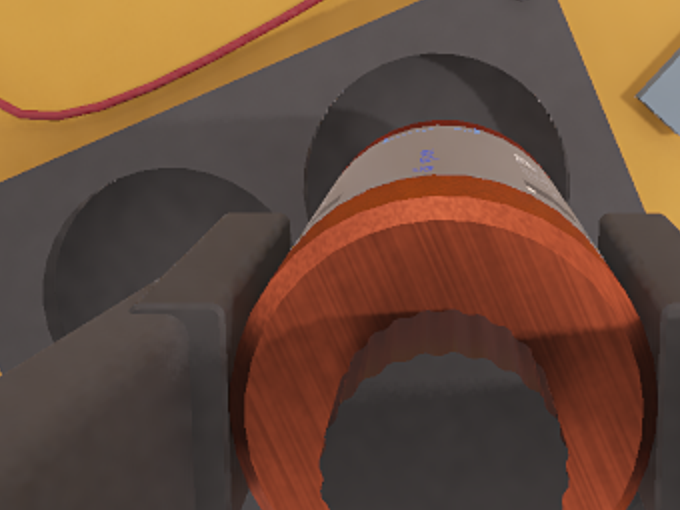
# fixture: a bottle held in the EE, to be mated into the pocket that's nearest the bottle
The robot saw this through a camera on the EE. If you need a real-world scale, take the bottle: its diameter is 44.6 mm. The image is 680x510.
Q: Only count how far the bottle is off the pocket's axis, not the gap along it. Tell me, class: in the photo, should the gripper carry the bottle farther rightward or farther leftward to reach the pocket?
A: It should carry it farther leftward.

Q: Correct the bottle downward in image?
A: No
